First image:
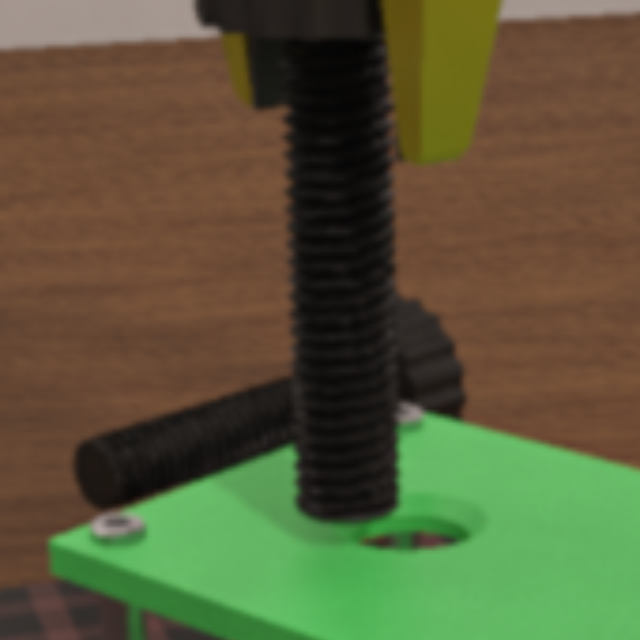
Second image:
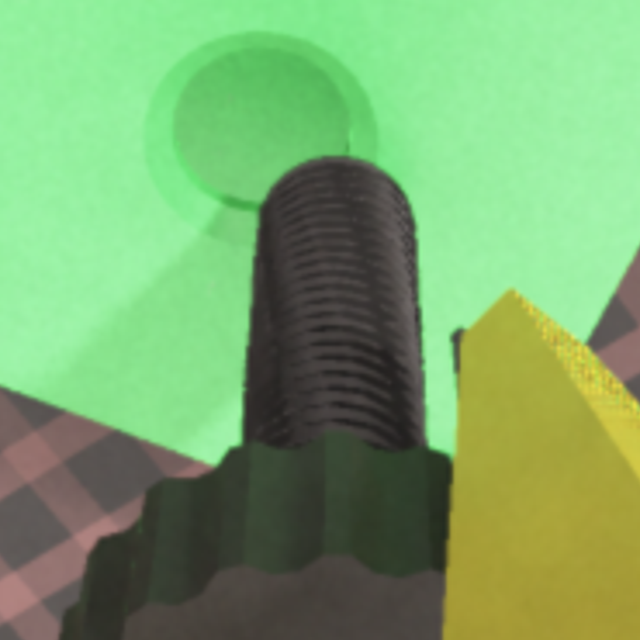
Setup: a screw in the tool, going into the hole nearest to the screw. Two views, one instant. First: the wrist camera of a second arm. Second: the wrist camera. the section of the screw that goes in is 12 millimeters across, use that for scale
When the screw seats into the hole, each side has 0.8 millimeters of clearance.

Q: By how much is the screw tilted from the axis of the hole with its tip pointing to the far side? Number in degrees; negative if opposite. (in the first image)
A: -1

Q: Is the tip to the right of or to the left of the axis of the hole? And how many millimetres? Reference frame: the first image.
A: 6.8 mm left

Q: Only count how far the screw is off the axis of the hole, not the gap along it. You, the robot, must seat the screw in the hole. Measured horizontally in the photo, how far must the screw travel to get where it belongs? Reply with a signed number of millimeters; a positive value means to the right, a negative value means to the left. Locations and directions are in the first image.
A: +6.8 mm

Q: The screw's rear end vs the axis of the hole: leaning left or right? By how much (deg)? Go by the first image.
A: 0°

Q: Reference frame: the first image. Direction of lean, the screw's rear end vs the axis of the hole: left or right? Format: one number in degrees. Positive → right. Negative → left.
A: 0

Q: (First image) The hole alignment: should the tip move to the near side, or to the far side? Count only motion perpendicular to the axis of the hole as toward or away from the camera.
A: Far side

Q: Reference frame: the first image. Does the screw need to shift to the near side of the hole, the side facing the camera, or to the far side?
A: far

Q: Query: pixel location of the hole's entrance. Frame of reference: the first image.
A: [409, 520]

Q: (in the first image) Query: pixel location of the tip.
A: [348, 507]

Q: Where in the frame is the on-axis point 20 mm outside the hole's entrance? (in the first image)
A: [406, 350]

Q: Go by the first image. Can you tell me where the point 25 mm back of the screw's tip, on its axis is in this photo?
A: [342, 288]

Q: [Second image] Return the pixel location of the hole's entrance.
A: [260, 141]

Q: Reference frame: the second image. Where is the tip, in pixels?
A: [336, 224]

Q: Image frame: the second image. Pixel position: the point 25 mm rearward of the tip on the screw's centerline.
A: [334, 391]

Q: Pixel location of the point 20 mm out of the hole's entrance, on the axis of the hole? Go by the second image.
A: [252, 260]

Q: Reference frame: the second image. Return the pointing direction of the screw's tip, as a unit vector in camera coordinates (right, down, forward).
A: [0.01, -0.42, 0.91]

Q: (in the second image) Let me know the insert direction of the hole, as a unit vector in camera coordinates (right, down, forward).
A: [0.00, -0.41, 0.91]

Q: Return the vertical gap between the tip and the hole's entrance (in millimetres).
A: 3.3

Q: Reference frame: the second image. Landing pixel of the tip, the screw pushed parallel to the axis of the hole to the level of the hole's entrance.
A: [336, 205]

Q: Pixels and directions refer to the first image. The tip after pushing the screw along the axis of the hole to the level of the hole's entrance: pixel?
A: [348, 534]
